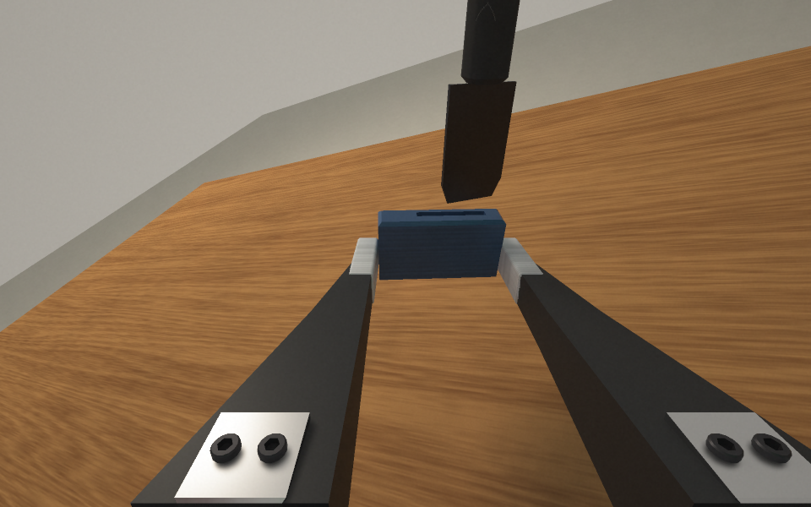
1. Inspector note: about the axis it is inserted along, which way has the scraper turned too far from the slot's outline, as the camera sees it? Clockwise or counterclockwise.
counterclockwise

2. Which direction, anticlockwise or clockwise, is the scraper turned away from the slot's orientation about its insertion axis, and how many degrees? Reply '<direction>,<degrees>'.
anticlockwise,19

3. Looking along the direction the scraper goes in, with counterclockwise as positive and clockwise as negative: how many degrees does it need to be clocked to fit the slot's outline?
-19°

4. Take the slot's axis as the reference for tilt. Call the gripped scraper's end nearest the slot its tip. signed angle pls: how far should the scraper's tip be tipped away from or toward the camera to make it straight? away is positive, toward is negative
+2°

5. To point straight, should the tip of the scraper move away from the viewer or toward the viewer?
away

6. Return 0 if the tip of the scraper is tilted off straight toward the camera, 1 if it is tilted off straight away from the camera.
0

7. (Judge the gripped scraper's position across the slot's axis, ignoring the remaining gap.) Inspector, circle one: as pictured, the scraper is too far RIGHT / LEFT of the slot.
Right

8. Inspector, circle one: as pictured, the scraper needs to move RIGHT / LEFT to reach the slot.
Left

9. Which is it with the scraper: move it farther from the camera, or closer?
Move it closer to the camera, 1.6 mm.

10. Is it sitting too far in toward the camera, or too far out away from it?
Too far out away from it

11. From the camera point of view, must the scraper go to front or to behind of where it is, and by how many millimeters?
To front, 1.6 mm
